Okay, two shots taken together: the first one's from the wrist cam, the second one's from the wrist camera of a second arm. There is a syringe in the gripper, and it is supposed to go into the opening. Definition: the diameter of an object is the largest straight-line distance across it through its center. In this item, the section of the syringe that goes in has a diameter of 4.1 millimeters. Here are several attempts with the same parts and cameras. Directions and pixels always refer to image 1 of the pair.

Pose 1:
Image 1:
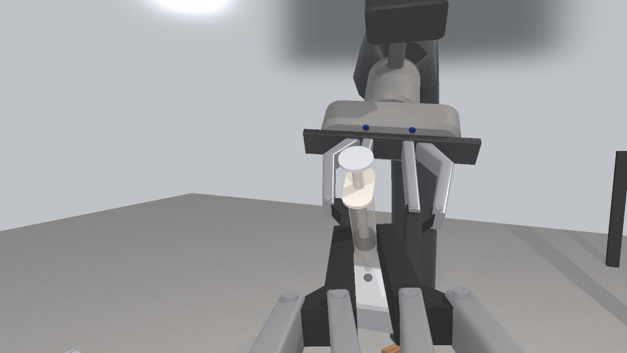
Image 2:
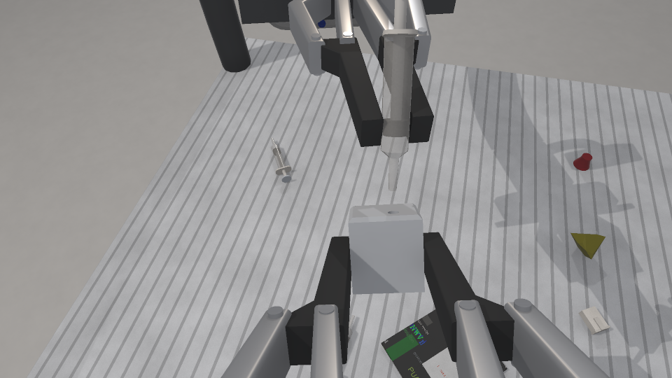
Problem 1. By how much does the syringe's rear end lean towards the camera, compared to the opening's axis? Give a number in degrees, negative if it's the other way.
-5.9

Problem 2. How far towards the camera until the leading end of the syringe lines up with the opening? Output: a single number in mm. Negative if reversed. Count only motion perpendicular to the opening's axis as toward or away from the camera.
0.2
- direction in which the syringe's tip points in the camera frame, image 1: [0.16, 0.71, 0.69]

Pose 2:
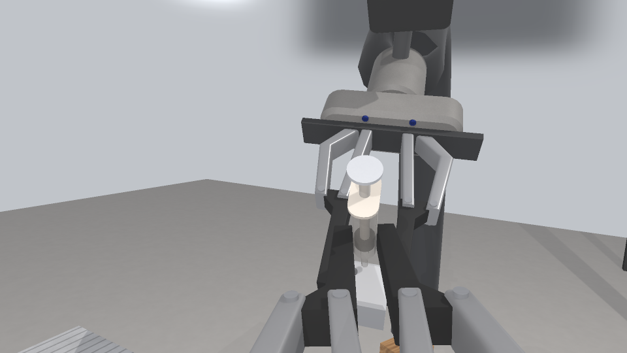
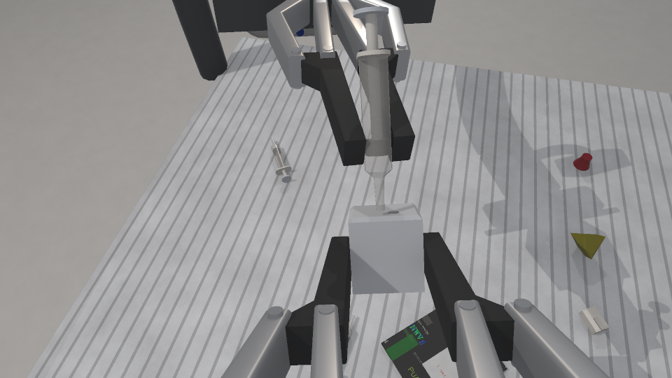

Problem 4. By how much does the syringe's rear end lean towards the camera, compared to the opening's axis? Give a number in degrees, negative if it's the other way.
-0.8

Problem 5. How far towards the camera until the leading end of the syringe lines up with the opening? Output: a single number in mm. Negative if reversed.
2.8
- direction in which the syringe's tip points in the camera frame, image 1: [0.10, 0.63, 0.77]

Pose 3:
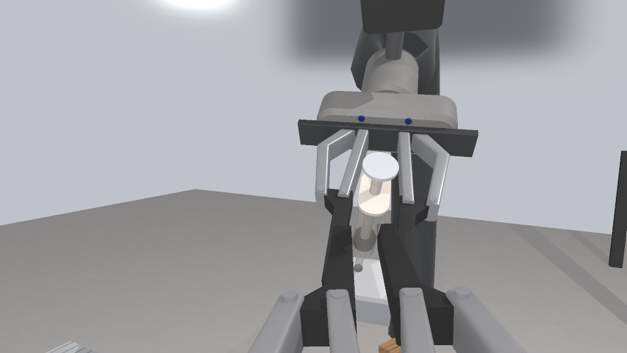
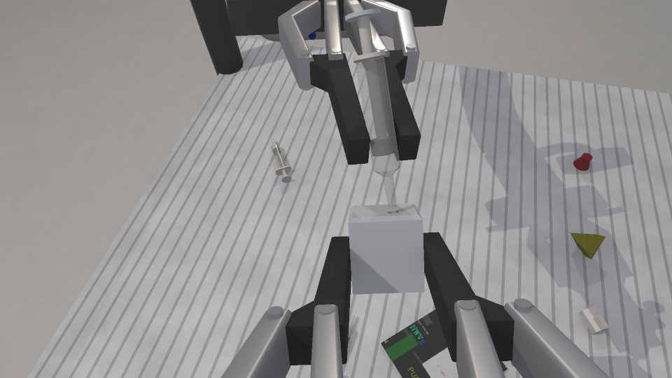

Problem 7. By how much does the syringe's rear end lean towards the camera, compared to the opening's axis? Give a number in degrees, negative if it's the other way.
-1.9

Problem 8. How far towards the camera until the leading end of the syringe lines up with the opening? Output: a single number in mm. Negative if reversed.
0.1
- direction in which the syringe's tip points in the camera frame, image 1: [-0.02, 0.65, 0.76]

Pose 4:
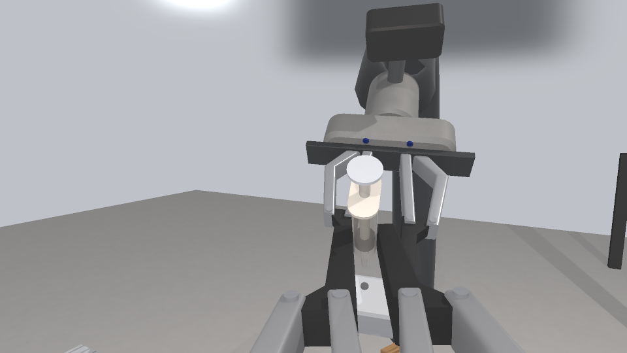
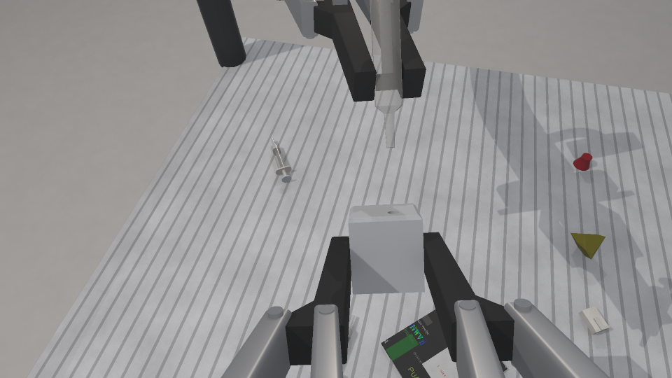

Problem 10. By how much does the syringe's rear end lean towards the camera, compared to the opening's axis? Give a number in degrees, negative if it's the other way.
0.0

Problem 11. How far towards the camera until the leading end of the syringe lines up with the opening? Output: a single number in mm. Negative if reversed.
0.0
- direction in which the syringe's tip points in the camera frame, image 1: [0.10, 0.63, 0.77]

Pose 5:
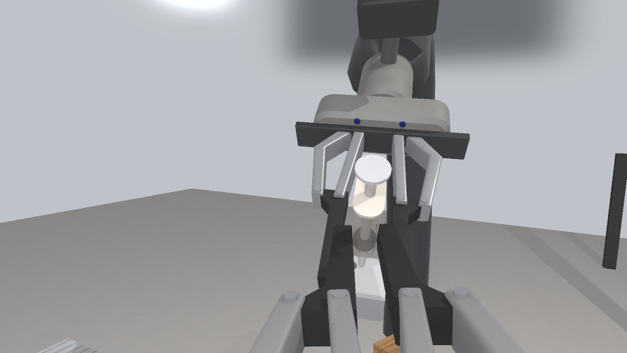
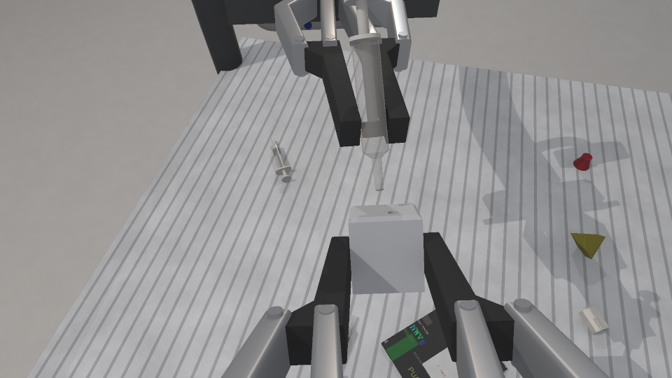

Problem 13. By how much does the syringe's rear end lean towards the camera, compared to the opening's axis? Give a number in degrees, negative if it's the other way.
-0.3

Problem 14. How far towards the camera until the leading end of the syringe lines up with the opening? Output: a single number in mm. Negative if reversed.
-3.9
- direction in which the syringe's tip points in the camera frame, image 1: [0.04, 0.63, 0.77]
